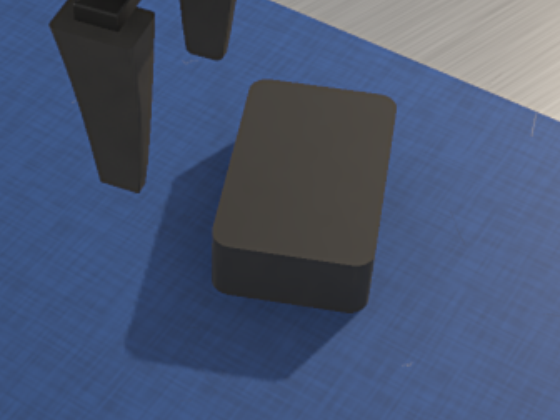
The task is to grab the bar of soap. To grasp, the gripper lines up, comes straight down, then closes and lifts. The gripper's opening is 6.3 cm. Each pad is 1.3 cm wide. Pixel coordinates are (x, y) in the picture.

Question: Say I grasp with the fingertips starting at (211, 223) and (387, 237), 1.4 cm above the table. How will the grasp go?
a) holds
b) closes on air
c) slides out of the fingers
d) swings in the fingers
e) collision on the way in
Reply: a
